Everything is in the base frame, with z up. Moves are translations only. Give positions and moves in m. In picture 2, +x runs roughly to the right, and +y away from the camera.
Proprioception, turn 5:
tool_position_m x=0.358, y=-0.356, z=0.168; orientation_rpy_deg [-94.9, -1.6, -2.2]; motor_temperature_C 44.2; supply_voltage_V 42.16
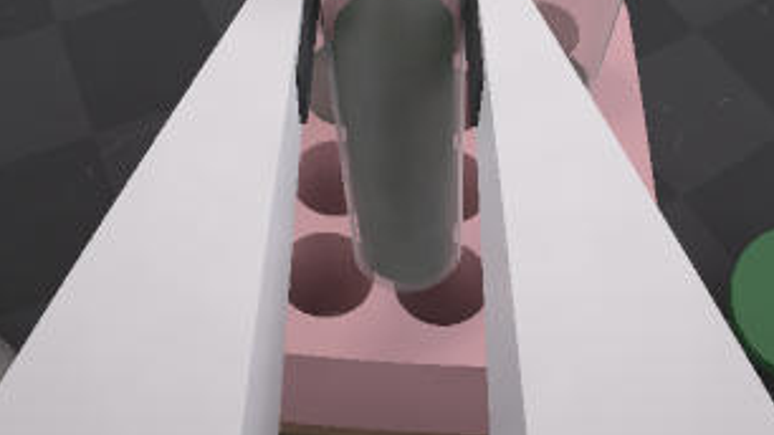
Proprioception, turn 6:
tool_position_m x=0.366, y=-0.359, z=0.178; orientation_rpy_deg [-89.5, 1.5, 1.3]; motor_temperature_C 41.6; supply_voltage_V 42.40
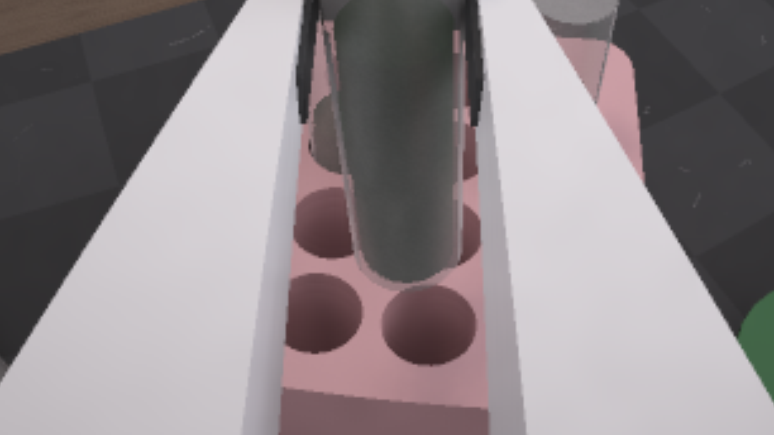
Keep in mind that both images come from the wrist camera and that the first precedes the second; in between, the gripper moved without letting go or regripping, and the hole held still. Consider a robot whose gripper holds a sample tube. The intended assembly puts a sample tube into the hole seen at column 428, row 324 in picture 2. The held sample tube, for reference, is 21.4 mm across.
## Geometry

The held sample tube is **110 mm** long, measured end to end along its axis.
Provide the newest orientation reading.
[-89.5, 1.5, 1.3]

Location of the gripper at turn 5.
x=0.358, y=-0.356, z=0.168

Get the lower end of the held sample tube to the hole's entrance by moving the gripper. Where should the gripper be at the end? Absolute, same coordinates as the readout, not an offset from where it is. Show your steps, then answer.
Now at x=0.366, y=-0.359, z=0.178
Move by x=0.005, y=0.004, z=-0.040
x: 0.366 + 0.005 = 0.371
y: -0.359 + 0.004 = -0.355
z: 0.178 - 0.040 = 0.138
So: x=0.371, y=-0.355, z=0.138
